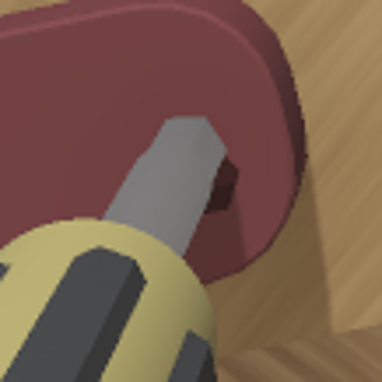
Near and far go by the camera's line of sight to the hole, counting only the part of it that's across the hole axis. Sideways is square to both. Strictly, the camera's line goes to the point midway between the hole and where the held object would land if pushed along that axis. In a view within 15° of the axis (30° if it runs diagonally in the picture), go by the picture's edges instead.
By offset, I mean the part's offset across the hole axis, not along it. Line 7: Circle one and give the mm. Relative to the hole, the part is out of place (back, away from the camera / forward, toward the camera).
Forward, toward the camera, 2.5 mm
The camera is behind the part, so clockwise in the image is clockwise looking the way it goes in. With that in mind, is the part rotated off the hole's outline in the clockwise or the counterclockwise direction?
It's rotated off in the clockwise direction.
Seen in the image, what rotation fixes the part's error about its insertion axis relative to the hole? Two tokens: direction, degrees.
anticlockwise 12
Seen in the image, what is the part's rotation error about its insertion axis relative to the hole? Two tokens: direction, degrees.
clockwise 12
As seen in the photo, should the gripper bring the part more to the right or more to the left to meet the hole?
It should bring it more to the right.
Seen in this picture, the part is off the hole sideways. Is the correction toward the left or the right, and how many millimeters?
Toward the right, 2.2 mm
